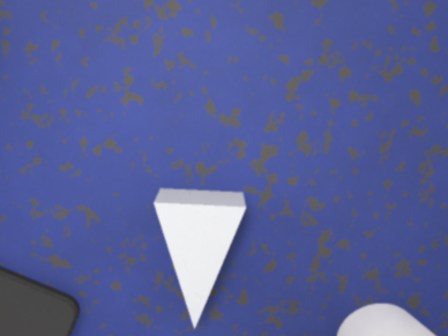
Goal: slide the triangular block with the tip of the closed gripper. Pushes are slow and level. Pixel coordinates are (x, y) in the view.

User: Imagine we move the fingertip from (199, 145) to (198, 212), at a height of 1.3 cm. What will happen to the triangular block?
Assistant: It slides along with almost no turn.
